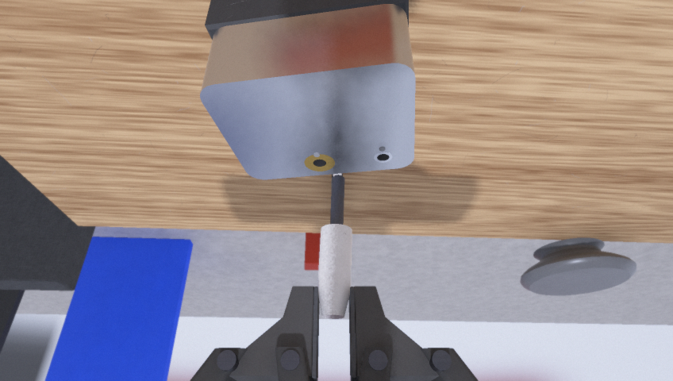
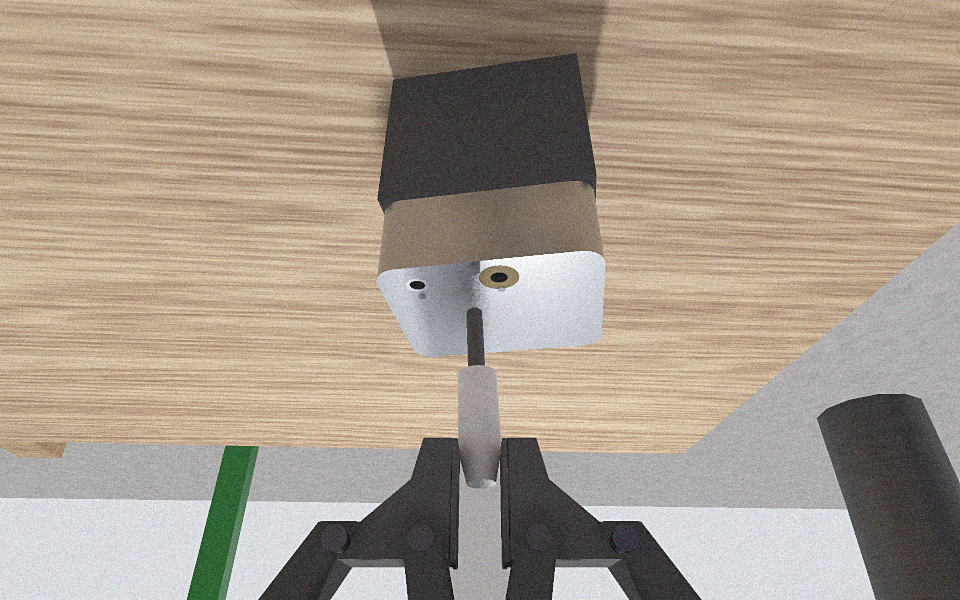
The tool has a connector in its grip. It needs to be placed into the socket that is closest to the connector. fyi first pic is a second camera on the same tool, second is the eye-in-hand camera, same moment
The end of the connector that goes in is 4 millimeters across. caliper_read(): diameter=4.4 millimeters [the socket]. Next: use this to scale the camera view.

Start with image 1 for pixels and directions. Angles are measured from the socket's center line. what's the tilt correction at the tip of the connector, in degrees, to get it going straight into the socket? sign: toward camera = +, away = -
-3°

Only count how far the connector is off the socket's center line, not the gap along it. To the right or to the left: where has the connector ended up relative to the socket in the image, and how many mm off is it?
To the right, 6.2 mm

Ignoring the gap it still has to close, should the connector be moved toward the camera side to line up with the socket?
No

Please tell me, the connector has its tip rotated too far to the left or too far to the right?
Too far to the right.

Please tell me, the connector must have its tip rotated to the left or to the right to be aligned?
To the left.
